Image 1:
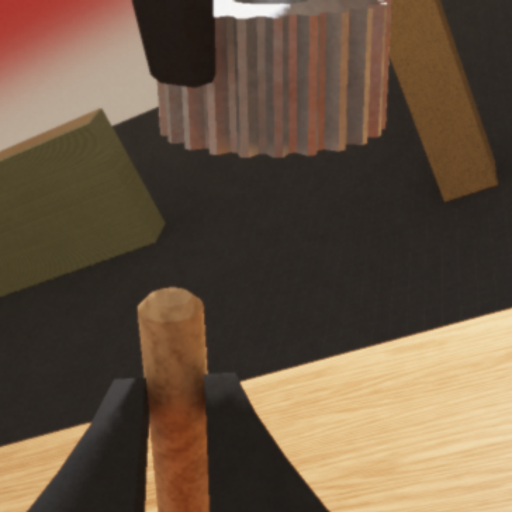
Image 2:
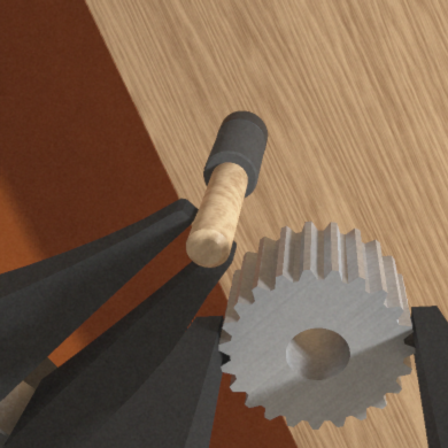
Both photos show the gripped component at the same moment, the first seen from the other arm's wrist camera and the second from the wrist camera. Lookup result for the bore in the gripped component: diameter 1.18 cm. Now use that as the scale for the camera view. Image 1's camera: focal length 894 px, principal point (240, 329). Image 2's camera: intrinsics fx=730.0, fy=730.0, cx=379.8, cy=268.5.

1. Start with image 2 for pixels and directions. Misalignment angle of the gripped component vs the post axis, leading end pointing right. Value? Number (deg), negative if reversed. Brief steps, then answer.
Leading end at (318, 299)
10 mm back along its center line: (318, 326)
If it were straight, that would be at (317, 326)
The difference has a component of 0.6 px right
At about 5.14 px/mm, that's 0.6 / 5.14 = 0.1 mm
Its tail end leans asin(0.1 / 10) = 1° that way, so its leading end points left
So: -1

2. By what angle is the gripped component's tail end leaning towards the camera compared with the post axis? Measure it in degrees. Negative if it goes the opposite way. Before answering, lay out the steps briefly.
Leading end at (318, 299)
10 mm back along its center line: (318, 326)
If it were straight, that would be at (317, 326)
The difference has a component of 0.1 px farther from the camera
At about 4.33 px/mm, that's 0.1 / 4.33 = 0.0 mm
Its tail end leans asin(0.0 / 10) = 0° that way
So: 0
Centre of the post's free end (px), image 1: (169, 297)
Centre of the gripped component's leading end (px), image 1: (272, 125)
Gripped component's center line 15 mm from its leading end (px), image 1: (271, 27)
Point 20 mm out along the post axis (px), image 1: (159, 169)
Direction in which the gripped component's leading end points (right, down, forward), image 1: [0.03, 0.89, 0.46]
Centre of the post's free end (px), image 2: (206, 251)
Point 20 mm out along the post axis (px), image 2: (192, 297)
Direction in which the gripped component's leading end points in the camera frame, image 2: [-0.07, -0.49, 0.87]
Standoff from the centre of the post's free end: 20.6 mm
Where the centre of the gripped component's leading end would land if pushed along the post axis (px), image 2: (319, 252)
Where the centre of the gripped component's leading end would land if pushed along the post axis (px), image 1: (274, 244)
